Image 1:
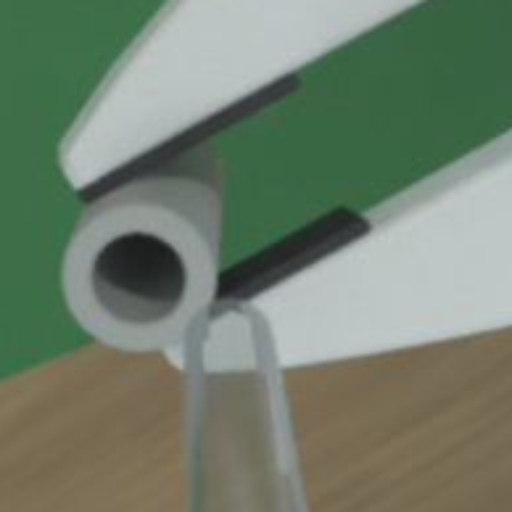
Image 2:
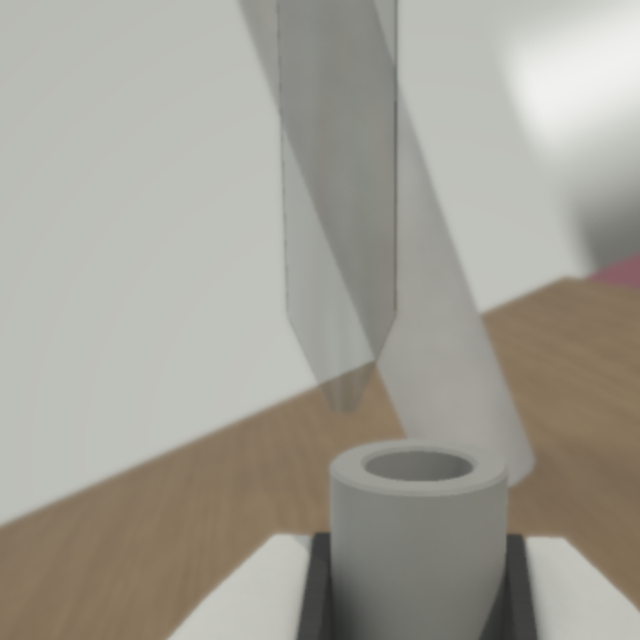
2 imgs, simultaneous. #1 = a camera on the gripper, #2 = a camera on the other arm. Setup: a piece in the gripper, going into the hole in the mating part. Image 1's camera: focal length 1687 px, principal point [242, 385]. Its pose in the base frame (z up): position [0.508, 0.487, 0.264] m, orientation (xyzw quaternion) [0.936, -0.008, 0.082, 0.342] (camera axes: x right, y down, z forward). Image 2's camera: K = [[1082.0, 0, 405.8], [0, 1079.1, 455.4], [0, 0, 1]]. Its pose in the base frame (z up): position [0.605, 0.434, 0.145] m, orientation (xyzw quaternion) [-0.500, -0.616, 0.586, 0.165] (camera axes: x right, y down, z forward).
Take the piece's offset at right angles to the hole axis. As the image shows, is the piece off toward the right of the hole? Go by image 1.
Yes
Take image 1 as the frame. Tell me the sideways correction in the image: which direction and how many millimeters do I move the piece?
Left, 10.0 mm
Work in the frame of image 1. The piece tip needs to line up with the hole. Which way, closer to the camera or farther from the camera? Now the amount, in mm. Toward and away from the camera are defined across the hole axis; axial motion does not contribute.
0.8 mm closer
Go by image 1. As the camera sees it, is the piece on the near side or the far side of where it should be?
the far side
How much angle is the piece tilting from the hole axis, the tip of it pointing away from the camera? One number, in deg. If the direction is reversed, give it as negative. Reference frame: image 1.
1.7
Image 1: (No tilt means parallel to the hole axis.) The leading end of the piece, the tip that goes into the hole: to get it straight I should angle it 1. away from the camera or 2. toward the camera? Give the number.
2
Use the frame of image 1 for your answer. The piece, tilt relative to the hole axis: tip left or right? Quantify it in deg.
2.3° left
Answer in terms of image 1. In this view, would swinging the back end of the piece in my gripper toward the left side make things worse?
No
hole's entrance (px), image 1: [138, 279]
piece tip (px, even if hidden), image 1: [227, 320]
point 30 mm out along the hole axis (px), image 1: [116, 370]
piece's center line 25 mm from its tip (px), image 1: [234, 396]
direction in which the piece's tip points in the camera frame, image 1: [-0.03, -0.31, 0.95]
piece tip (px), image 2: [343, 409]
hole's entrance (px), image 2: [419, 462]
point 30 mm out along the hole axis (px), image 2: [422, 128]
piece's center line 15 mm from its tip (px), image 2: [340, 231]
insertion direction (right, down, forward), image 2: [-0.01, 0.96, 0.30]
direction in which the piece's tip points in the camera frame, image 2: [-0.01, 0.94, 0.34]
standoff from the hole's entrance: 7.1 mm
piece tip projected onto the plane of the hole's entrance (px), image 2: [344, 488]
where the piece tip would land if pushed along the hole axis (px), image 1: [228, 300]
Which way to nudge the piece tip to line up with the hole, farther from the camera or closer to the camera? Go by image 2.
farther
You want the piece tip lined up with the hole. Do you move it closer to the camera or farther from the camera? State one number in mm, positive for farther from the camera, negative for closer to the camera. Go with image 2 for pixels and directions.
7.4
